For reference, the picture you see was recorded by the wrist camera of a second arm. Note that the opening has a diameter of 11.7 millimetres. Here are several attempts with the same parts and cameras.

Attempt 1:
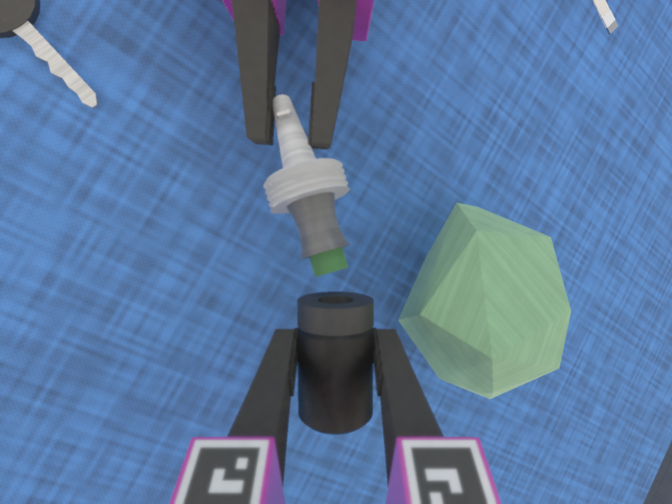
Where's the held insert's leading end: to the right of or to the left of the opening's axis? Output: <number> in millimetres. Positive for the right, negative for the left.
-1.2
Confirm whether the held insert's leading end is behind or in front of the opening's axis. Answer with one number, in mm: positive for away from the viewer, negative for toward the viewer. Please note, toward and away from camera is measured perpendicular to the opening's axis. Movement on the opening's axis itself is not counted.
3.8
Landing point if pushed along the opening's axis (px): (331, 296)

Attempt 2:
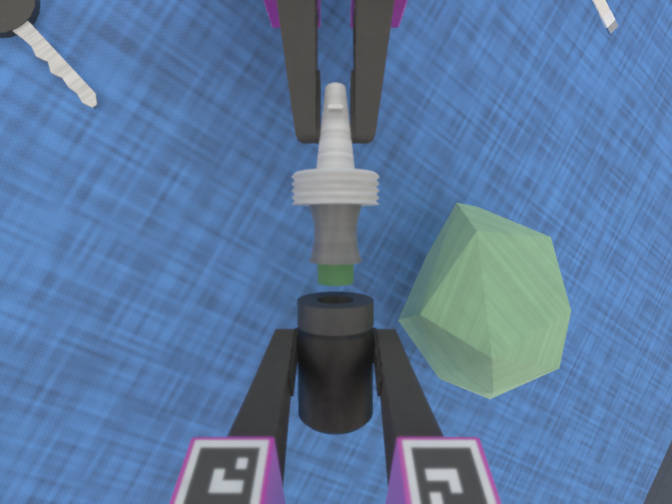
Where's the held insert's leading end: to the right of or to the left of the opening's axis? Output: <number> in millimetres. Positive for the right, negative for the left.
0.0
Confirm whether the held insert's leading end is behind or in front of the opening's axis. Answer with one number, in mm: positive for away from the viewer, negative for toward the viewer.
0.0
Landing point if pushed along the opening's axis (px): (335, 299)

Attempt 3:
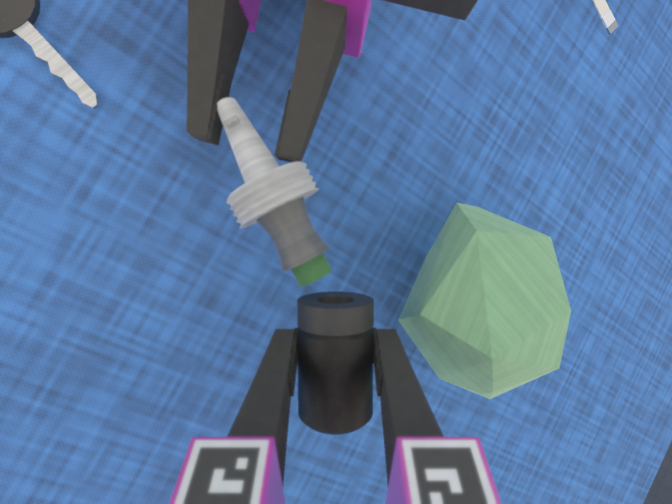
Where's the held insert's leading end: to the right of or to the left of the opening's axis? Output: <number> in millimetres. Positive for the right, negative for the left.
-6.2
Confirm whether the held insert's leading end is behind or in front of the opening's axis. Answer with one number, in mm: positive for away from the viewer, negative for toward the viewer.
0.0
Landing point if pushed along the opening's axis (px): (316, 299)

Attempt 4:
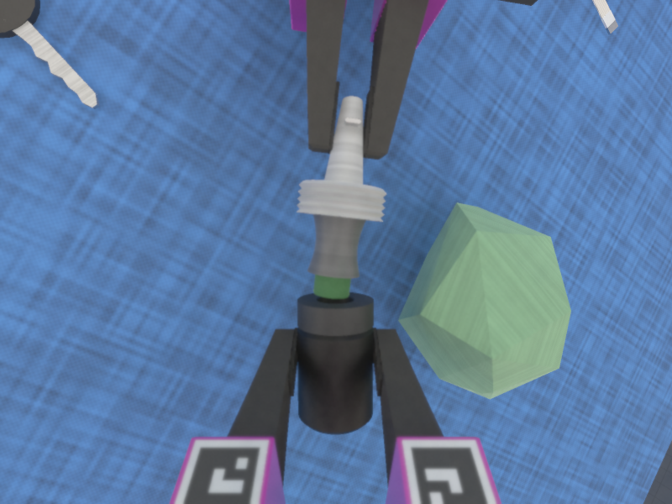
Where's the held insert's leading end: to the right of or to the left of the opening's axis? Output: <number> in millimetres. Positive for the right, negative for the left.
-1.4
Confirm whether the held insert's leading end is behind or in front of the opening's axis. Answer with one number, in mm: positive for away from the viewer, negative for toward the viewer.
-0.5
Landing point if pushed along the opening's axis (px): (331, 299)

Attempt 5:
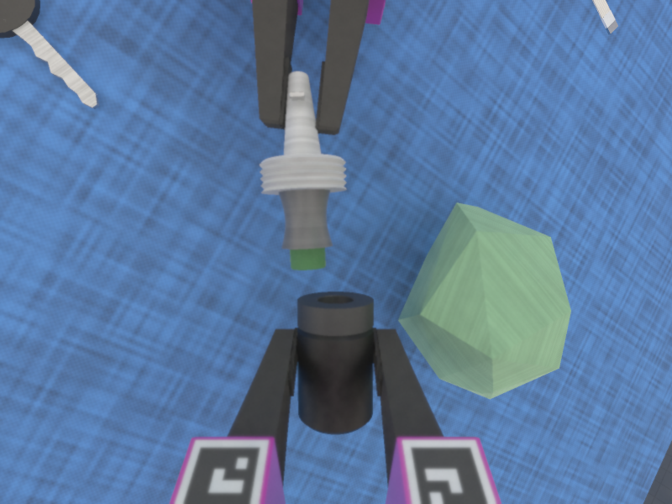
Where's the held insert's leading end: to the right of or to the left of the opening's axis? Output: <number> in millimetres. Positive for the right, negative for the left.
-8.7
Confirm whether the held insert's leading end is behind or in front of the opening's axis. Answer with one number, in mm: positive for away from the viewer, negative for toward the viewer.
3.4
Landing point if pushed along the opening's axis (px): (308, 297)
